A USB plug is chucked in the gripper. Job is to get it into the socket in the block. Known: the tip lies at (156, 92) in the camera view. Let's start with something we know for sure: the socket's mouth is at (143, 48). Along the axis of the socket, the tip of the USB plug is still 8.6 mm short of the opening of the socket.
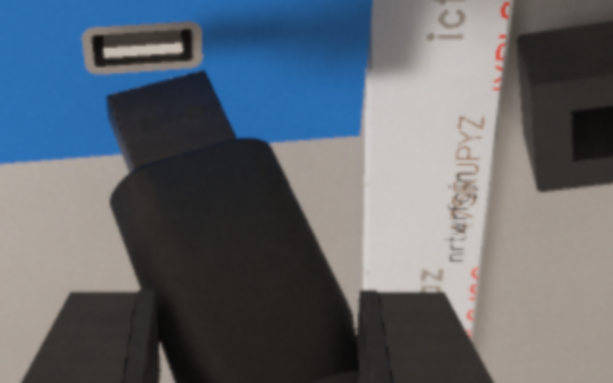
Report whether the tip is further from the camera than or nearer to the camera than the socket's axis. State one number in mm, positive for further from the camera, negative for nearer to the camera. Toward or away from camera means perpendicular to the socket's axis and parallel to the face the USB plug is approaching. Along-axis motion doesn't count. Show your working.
Tip at (156, 92), socket at (143, 48)
Gap along the axis ≈ 8.6 mm
Pushed straight in, it lands at (152, 50)
Its miss has a component of 3.4 px further from the camera
Scale that way ≈ 6.73 px/mm
Offset = 3.4 / 6.73 = 0.5 mm
Final answer: 0.5
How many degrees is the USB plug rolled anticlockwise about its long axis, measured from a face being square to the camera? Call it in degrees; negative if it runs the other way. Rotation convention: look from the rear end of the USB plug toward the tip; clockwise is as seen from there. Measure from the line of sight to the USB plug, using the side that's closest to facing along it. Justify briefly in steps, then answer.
Across its tip, its midline runs from (106, 106) to (204, 80)
Square to the camera, that would run from (108, 113) to (203, 72)
So it's rolled about 14° clockwise
Final answer: -14
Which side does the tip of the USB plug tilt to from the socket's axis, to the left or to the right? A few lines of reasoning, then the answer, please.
Tip at (156, 92)
30 mm back along its center line: (251, 317)
If it were straight, that would be at (172, 286)
The difference has a component of 79.5 px to the right
At about 10.34 px/mm, that's 79.5 / 10.34 = 7.7 mm
Its rear end leans asin(7.7 / 30) = 15° that way, so its tip points to the left
Final answer: left
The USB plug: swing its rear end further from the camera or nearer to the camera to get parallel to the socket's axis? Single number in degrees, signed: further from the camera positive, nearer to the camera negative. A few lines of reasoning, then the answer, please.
If it were straight, the USB plug would be seen about 37° from end-on
It's seen about 54° from end-on
Its rear end leans 54 - 37 = 17° further from the camera, so its tip points nearer to the camera
Final answer: -17
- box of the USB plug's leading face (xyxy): [105, 67, 205, 117]
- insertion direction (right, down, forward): [-0.13, -0.62, 0.78]
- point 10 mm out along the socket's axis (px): (146, 97)
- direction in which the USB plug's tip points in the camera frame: [-0.38, -0.76, 0.53]
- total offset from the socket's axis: 1.2 mm
